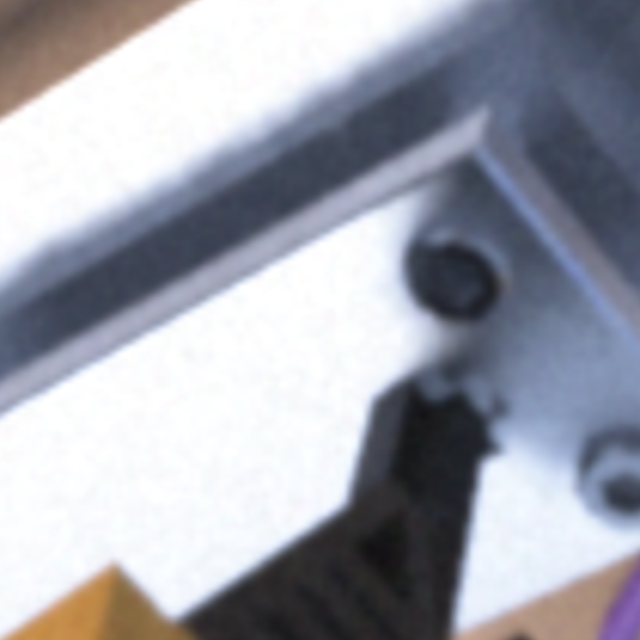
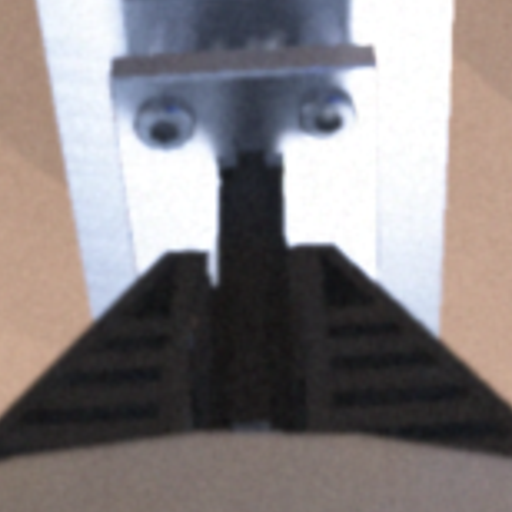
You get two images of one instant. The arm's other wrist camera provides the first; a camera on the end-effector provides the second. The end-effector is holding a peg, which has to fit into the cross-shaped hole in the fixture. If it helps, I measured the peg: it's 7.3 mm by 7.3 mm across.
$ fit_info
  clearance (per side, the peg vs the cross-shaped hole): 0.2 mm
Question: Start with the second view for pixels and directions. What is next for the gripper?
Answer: Move the peg 1.4 mm to the near side. Then push it straight in.
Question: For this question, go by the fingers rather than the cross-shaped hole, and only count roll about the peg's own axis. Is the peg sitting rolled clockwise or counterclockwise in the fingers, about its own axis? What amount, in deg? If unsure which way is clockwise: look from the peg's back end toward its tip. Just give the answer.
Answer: 0°
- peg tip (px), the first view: (427, 429)
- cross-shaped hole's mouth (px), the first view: (445, 418)
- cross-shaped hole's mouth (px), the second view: (251, 165)
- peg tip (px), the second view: (252, 175)
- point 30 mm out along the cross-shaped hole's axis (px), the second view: (252, 443)
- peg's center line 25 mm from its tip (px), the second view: (253, 397)
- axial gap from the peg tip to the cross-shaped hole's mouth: 0.2 mm
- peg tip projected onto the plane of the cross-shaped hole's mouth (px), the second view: (252, 174)
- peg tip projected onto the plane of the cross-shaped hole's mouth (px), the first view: (428, 428)
